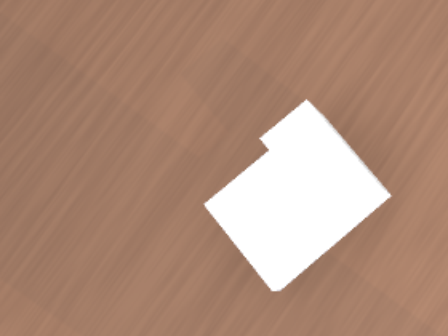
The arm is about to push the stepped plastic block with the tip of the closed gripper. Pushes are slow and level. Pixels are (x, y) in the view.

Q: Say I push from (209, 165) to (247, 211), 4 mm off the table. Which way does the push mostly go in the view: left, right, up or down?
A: down

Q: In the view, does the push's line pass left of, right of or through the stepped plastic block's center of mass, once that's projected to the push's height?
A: Left of it

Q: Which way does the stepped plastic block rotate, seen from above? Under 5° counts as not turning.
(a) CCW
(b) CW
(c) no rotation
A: a
